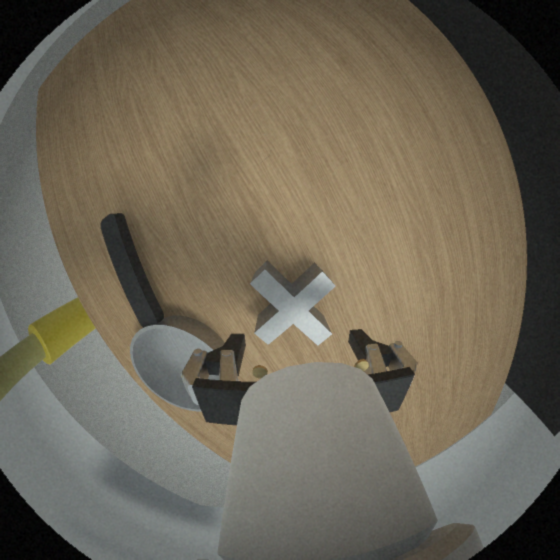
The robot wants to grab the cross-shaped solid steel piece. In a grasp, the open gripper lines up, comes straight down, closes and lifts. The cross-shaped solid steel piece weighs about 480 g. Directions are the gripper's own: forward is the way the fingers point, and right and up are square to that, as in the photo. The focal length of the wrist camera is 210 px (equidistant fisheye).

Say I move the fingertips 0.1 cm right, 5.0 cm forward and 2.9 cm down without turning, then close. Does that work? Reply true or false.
false

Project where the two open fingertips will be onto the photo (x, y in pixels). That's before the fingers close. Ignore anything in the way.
(257, 336) and (328, 334)

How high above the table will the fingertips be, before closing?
1.7 cm
